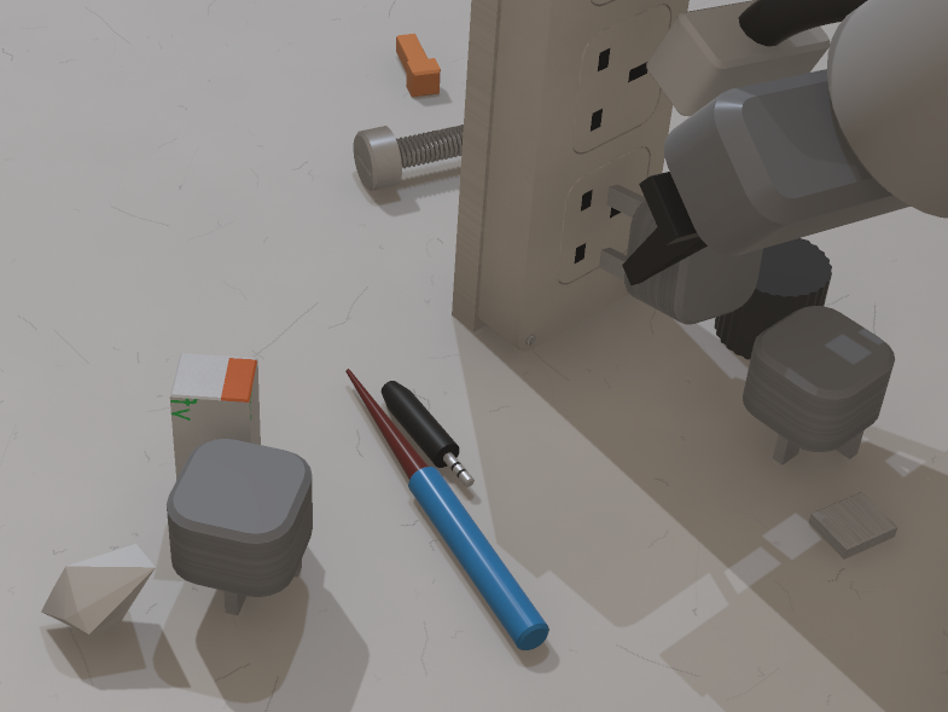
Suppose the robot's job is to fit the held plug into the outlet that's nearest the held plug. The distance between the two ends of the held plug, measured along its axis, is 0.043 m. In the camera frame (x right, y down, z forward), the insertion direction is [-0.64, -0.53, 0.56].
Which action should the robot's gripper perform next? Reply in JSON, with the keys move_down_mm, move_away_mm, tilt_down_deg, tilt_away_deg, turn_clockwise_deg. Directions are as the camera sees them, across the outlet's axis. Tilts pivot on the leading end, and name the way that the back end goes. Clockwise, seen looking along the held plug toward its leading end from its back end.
{"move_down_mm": 3.5, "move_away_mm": 3.3, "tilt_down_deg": 6, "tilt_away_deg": 10, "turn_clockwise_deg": -11}
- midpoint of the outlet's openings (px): [603, 216]
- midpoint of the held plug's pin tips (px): [628, 220]
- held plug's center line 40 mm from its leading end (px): [716, 263]
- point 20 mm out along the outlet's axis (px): [647, 245]
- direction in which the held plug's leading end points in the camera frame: [-0.59, -0.40, 0.70]
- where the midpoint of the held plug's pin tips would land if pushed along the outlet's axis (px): [605, 204]
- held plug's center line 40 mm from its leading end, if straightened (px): [719, 281]
